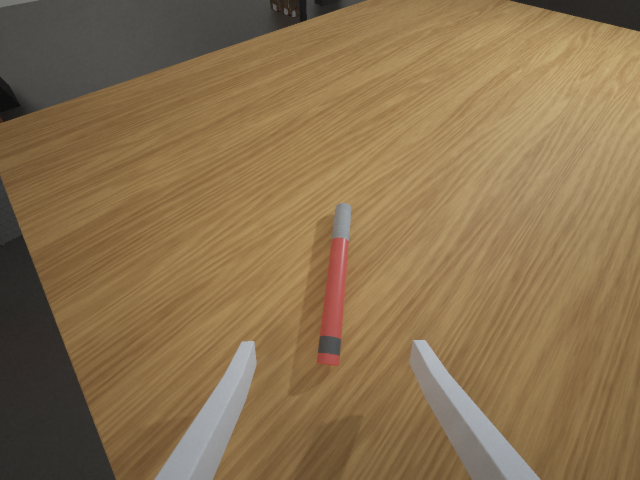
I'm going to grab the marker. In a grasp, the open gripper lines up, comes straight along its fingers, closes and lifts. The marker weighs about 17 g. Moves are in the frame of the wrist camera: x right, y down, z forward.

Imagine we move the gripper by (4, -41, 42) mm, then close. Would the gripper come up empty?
No.

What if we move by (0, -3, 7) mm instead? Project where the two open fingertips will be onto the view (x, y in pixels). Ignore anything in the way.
(258, 343) and (407, 342)
